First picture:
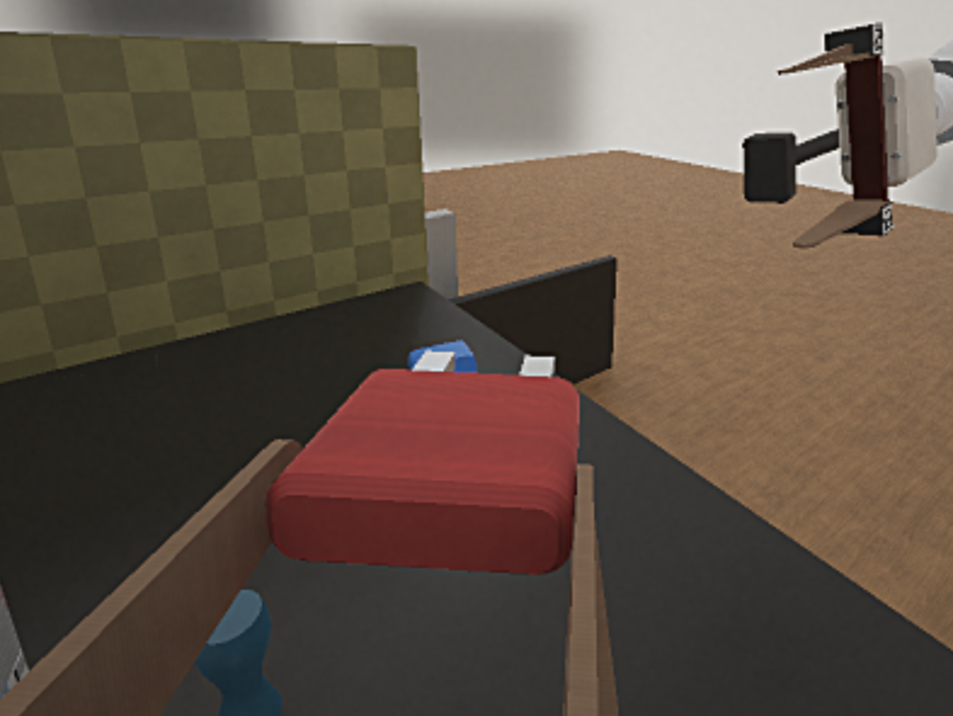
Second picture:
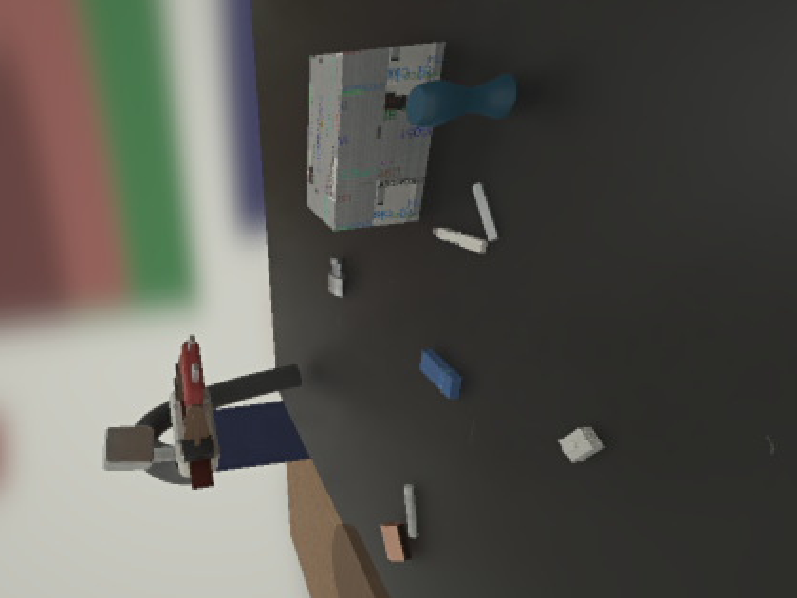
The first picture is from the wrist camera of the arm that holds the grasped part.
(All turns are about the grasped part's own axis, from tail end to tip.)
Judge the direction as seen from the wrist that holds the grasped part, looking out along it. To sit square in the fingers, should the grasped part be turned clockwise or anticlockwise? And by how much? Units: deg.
2° clockwise
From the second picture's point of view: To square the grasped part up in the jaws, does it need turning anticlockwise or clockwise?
anticlockwise
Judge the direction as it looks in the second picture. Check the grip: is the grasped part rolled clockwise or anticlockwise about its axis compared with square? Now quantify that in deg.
2° clockwise
